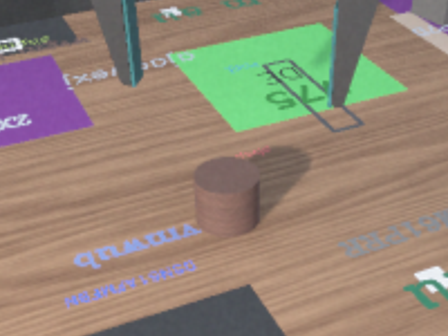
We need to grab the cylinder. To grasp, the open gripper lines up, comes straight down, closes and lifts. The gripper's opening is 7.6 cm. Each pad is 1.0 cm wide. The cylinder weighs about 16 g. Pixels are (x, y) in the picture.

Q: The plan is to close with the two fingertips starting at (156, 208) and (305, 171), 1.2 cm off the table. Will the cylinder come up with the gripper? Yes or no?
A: Yes
